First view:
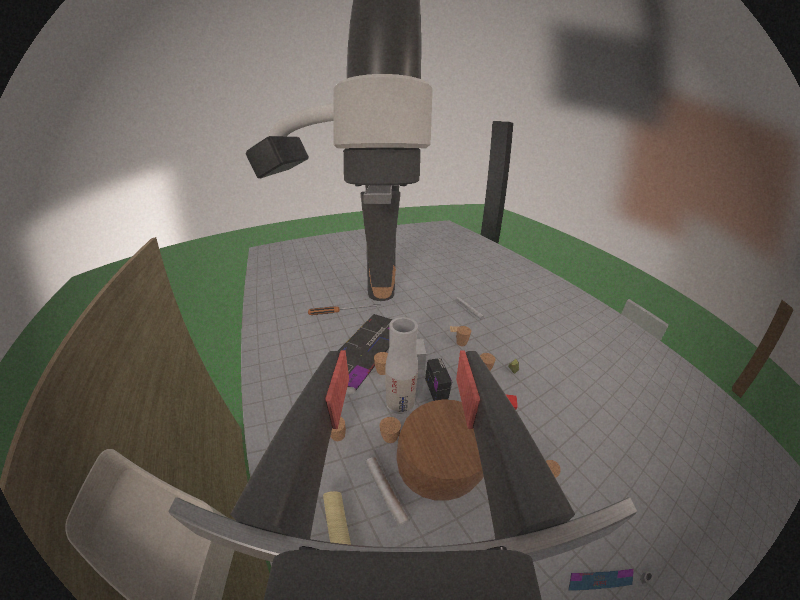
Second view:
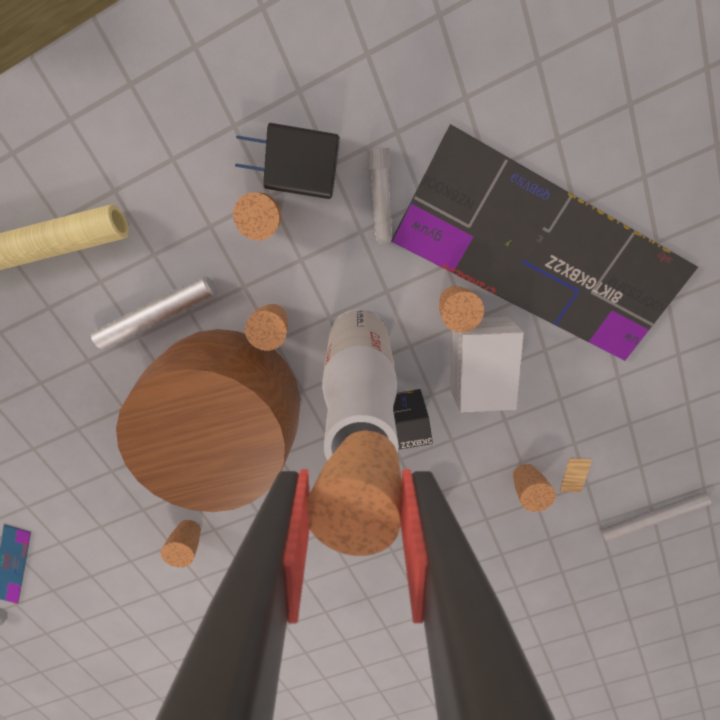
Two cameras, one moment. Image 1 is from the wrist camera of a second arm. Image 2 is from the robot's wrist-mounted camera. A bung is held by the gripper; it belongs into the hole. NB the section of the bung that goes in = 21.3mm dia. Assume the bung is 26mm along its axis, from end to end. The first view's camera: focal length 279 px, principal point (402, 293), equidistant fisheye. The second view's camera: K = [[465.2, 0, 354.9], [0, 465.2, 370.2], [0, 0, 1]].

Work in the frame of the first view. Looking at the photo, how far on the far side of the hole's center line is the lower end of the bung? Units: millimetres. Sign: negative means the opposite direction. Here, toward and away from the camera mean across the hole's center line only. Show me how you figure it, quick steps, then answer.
The first view: leading end at (382, 292), hole at (403, 325)
The second view: leading end at (368, 456), hole at (361, 447)
Let g be the gap along the axis, d the offset away from the first view's camera, and s the offset to the right in the first view
s ≈ -20.2 mm
In the first view it looks 28.5 mm out along the axis: 0.8 g + 0.6 d + 0.03 s = 28.5
In the second view it looks 2.1 mm across the axis (right is positive): 1.0 d - 0.03 s = 2.1
Solving: g = 35.3 mm, d = 1.5 mm
Final answer: +1.5
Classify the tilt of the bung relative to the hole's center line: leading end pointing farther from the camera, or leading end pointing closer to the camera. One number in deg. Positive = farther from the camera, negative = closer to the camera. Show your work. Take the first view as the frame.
Leading end at (382, 292)
10 mm back along its center line: (382, 283)
If it were straight, that would be at (382, 282)
The difference has a component of 1.0 px closer to the camera
At about 0.54 px/mm, that's 1.0 / 0.54 = 1.9 mm
Its back end leans asin(1.9 / 10) = 11° that way, so its leading end points farther from the camera
Final answer: +11
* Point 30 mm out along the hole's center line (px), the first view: (404, 298)
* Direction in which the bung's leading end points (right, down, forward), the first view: [-0.04, 0.76, 0.65]
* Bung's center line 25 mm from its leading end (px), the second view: (351, 517)
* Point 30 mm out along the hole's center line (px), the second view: (362, 501)
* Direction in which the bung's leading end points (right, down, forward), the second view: [0.18, -0.40, 0.90]
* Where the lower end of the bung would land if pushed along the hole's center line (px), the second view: (366, 398)
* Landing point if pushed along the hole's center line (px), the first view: (382, 324)
